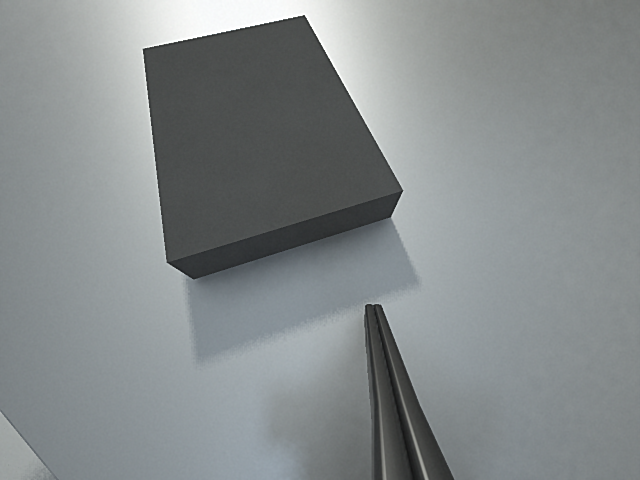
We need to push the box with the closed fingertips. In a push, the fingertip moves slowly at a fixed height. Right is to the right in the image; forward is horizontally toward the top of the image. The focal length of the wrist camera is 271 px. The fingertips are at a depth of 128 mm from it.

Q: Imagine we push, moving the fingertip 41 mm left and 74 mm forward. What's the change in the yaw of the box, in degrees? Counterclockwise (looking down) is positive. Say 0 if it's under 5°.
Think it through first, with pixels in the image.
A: The push goes from (372, 311) to (292, 182).
In the image, it goes mostly up.
The center of mass is at (257, 126). Projected to the push's height, it's at (260, 135).
The push's line passes through the center of mass.
Pushing up, through the center of mass, slides it with almost no turn.
Answer: 0
